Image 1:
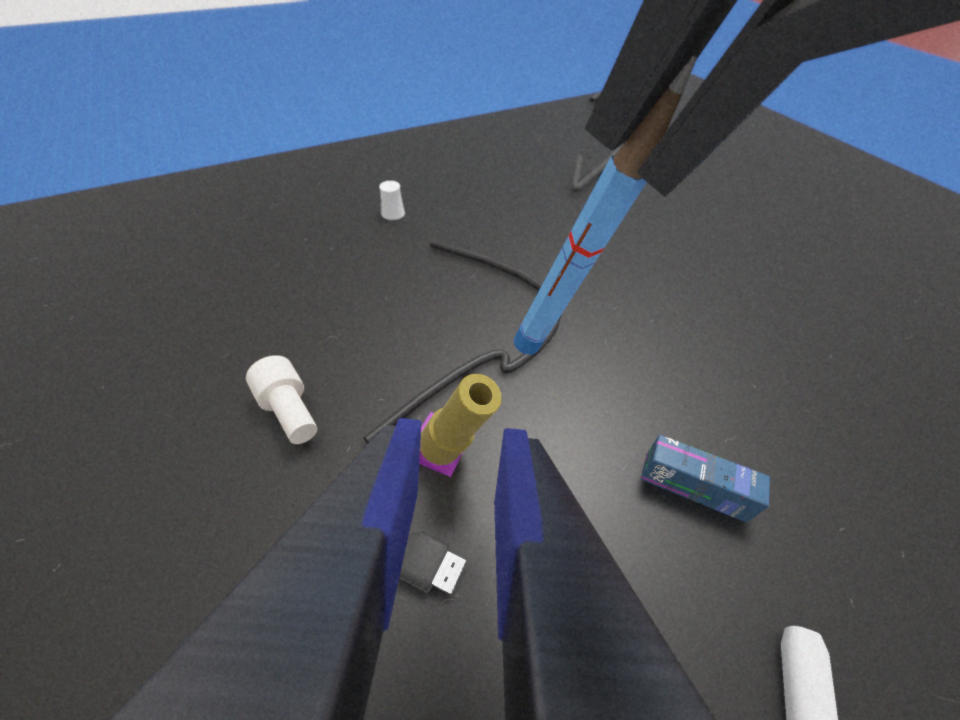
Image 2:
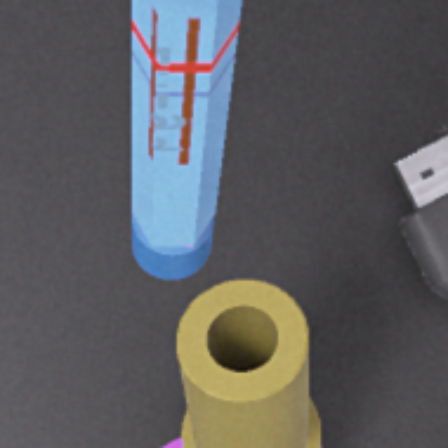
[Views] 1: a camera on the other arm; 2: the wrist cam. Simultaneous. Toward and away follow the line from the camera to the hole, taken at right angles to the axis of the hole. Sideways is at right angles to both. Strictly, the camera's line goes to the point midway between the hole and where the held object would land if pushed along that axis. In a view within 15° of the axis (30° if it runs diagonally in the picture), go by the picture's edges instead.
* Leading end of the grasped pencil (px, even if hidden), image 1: [525, 344]
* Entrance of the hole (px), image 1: [480, 393]
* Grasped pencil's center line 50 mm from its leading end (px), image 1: [585, 243]
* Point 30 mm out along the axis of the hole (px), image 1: [510, 356]
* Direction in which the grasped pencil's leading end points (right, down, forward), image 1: [-0.22, 0.51, 0.83]
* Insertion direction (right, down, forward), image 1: [-0.34, 0.49, 0.80]
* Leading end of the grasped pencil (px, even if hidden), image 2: [171, 245]
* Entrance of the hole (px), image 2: [242, 338]
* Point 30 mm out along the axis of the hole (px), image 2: [233, 240]
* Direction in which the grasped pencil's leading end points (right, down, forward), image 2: [0.04, 0.19, 0.98]
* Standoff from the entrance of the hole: 31.7 mm
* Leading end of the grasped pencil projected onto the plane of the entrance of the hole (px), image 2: [189, 348]
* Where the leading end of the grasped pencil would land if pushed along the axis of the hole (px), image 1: [492, 384]
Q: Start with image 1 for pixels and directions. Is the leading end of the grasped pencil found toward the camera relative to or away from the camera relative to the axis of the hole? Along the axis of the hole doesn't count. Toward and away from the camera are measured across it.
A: Away
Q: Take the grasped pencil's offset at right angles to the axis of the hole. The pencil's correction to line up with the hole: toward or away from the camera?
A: Toward
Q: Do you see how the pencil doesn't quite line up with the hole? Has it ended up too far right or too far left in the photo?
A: It's ended up too far right.
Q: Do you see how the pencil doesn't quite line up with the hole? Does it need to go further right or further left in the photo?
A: It needs to go further left.
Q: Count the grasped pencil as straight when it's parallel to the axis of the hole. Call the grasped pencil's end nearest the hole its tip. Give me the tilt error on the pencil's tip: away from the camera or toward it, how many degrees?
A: Away from the camera, 4°
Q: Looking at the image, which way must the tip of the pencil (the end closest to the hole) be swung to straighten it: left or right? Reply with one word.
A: left
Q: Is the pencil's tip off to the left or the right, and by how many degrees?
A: The right, 6°
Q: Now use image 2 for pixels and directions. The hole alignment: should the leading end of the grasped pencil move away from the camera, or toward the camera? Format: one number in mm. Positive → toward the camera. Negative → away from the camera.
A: -0.3
